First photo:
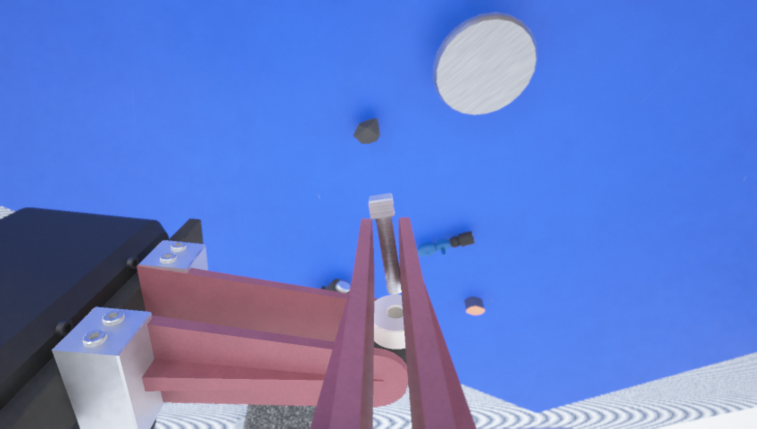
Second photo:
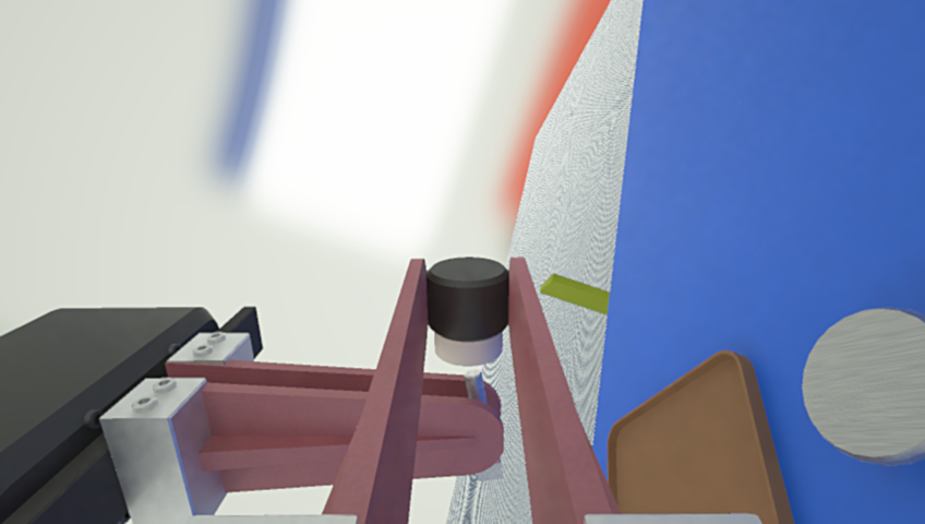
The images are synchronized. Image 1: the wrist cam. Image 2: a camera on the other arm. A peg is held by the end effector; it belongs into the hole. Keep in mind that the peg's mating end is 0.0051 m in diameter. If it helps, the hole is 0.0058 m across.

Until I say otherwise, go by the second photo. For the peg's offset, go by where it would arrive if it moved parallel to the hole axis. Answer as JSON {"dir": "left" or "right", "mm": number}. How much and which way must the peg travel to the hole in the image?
{"dir": "left", "mm": 1}

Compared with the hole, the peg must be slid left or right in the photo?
Left

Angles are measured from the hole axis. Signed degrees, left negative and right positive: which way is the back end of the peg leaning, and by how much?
+9°

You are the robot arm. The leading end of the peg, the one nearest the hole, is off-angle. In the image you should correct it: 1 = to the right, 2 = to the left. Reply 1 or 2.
1

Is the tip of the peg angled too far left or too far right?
Too far left

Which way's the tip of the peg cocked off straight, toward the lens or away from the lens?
Away

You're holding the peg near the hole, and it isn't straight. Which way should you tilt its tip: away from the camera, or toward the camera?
toward

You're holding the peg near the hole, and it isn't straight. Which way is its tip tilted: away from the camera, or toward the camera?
away
